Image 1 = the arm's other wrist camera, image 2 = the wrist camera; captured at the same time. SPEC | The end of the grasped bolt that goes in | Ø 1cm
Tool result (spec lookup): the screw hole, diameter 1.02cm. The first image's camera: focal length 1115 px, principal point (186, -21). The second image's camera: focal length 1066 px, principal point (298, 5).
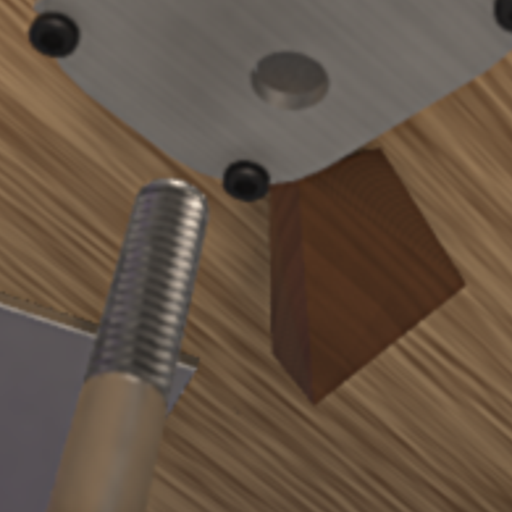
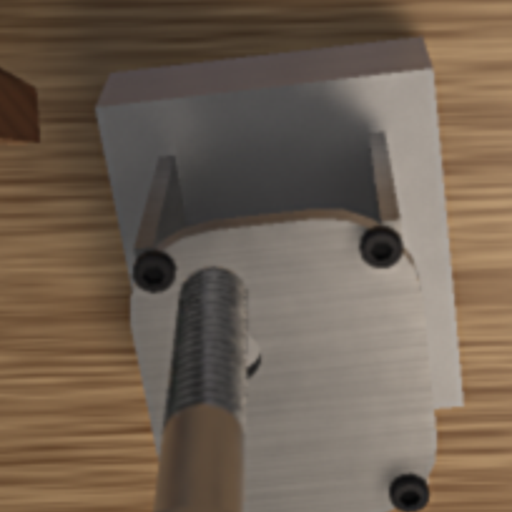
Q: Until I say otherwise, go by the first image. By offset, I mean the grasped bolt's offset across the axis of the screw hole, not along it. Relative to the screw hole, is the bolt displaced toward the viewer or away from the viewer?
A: Away from the viewer
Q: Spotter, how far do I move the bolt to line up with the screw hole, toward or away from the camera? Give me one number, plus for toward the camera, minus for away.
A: +14.4 mm
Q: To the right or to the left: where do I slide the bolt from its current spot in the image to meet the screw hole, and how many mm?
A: To the right, 12.3 mm
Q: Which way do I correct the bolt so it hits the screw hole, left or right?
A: right
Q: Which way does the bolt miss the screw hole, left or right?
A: left
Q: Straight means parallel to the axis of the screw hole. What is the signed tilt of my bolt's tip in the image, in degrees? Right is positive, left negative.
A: 2°
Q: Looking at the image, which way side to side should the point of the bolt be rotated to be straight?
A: Left
